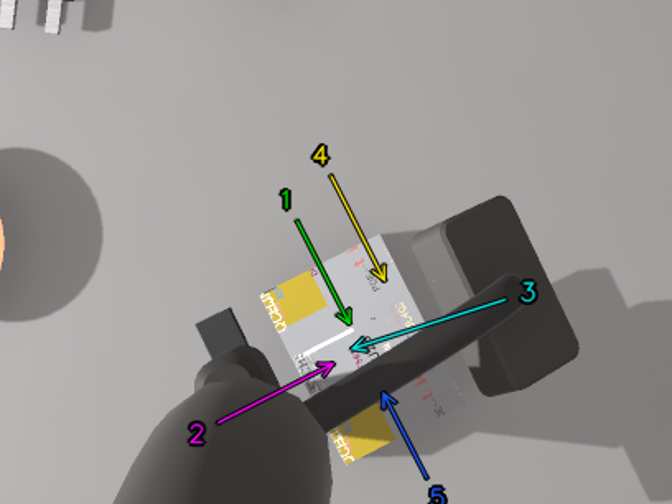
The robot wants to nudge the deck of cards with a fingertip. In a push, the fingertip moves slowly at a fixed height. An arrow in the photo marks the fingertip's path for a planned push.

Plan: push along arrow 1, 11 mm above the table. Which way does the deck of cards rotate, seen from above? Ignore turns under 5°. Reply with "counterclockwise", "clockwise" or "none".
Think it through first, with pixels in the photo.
The push goes from (297, 221) to (349, 323).
In the photo, it goes mostly down.
The center of mass is at (362, 347).
The push's line passes through the center of mass.
Pushing down, through the center of mass, slides it with almost no turn.
Answer: none
